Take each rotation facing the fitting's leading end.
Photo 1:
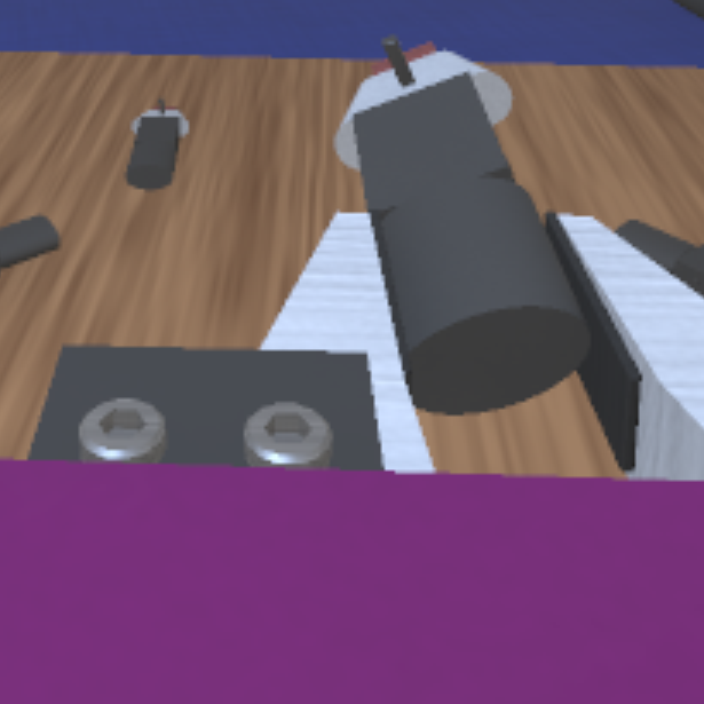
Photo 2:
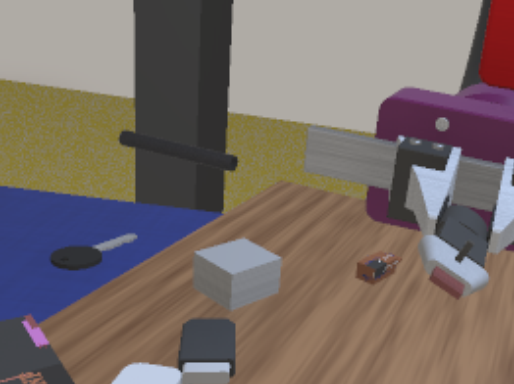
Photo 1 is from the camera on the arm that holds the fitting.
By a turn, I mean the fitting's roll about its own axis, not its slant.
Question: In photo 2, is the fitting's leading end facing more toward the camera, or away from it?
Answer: toward

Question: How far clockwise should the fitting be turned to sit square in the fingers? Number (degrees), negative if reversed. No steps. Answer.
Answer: -23

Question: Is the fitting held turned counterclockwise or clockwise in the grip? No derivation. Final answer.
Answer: clockwise
